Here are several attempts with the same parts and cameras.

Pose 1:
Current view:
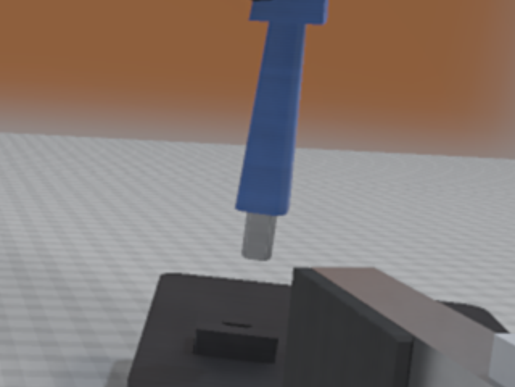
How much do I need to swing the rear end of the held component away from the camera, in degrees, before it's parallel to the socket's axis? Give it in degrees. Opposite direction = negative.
8
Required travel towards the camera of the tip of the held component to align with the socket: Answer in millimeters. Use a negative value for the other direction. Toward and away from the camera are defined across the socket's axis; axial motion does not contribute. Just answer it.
-10
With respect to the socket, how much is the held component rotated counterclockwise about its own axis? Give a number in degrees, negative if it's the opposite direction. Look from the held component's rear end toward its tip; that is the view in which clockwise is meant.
-10
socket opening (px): x=237, y=325
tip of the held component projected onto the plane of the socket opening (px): x=243, y=342

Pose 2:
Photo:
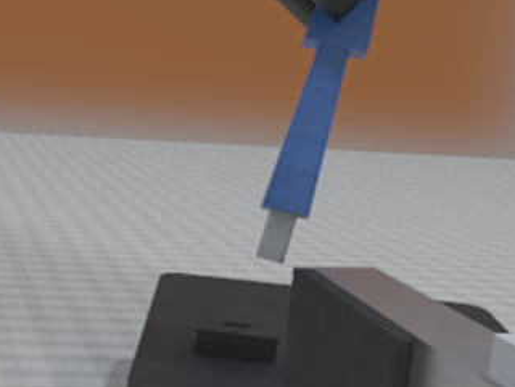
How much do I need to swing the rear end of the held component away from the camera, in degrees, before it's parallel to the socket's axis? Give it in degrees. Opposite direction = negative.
-14
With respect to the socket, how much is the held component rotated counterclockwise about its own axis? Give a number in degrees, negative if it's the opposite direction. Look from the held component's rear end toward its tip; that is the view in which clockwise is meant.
0
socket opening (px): x=237, y=325
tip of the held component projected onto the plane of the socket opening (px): x=259, y=327

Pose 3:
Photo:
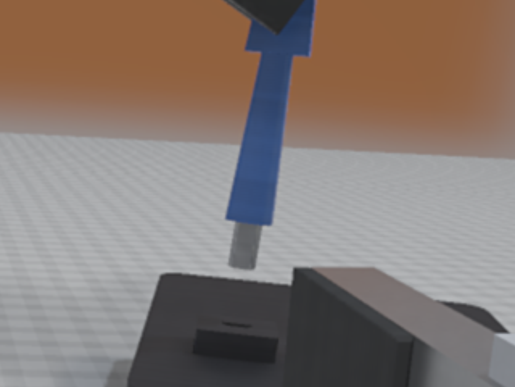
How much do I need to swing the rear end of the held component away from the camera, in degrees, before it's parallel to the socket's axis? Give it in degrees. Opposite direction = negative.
-2
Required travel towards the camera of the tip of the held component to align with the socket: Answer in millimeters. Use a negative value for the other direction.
4
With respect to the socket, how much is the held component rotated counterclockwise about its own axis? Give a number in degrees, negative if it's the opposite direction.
-7
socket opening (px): x=237, y=325
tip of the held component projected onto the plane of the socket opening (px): x=233, y=319
